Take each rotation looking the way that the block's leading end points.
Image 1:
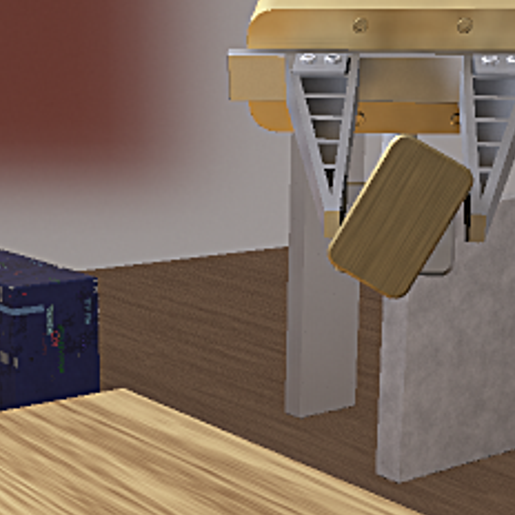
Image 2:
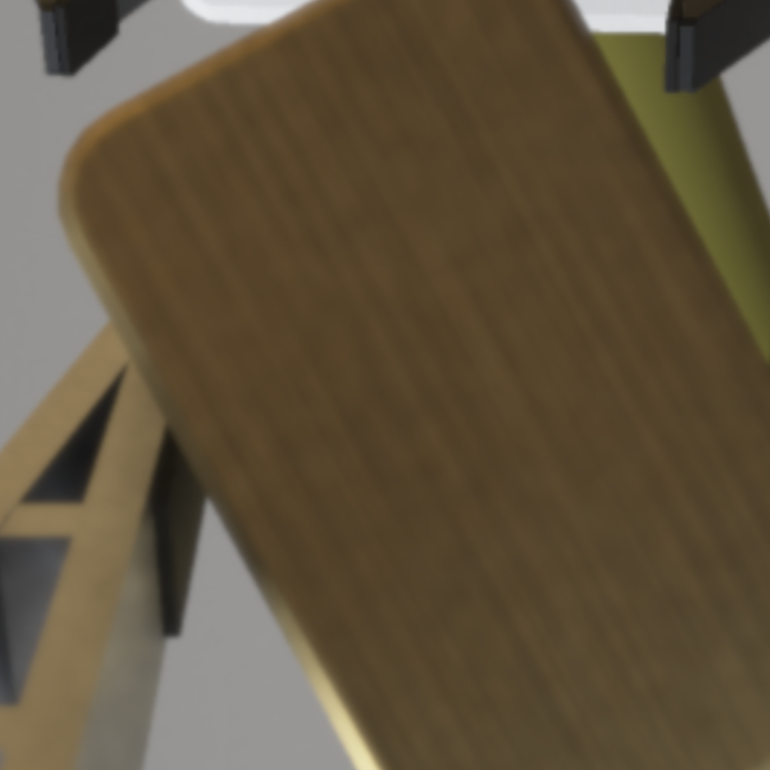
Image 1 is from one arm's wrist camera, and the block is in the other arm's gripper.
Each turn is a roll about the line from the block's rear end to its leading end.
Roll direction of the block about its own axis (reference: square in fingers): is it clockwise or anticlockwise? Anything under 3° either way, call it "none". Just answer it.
Anticlockwise
